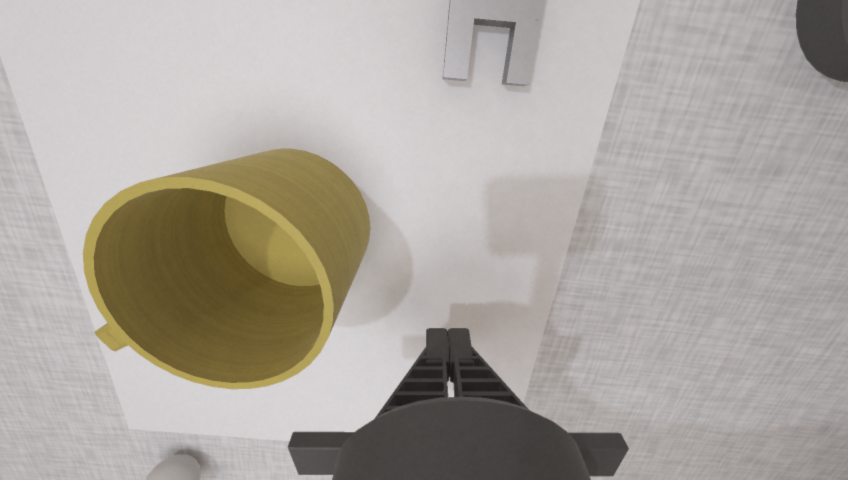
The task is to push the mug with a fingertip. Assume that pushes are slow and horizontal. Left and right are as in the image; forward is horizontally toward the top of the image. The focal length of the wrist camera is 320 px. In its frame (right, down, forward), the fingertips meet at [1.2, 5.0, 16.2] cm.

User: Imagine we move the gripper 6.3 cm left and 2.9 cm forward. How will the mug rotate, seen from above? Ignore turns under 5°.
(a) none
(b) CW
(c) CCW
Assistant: a
